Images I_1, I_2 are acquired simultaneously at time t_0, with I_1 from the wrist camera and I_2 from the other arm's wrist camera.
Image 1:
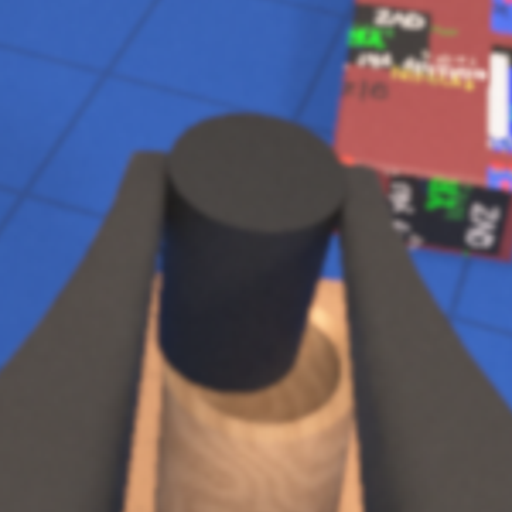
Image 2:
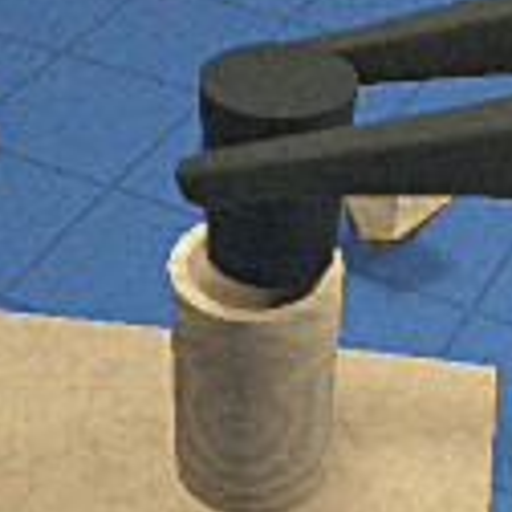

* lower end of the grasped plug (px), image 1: [227, 338]
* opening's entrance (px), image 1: [262, 362]
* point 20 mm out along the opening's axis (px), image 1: [277, 228]
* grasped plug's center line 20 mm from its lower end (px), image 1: [252, 198]
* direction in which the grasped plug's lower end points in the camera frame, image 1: [-0.12, 0.82, 0.56]
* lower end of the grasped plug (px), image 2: [270, 250]
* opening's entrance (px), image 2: [256, 264]
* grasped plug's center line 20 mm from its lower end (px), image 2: [277, 107]
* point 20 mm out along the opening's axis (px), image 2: [259, 133]
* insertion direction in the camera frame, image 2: [-0.08, 0.66, 0.74]
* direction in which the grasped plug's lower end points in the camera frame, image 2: [-0.09, 0.71, 0.70]
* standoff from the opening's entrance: 6.0 mm
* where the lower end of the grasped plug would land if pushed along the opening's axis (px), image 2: [269, 288]
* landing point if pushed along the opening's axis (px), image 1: [223, 377]
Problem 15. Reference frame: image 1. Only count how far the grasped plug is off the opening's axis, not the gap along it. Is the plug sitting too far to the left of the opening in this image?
Yes
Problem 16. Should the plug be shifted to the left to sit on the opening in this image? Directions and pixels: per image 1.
No
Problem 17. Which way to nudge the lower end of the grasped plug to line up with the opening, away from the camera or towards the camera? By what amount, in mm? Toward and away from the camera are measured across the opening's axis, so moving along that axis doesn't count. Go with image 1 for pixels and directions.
away, 2.8 mm
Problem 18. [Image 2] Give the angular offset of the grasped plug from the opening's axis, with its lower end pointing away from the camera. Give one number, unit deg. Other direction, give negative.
-3
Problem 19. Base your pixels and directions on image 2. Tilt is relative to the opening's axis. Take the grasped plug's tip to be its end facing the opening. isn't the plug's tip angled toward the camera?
yes
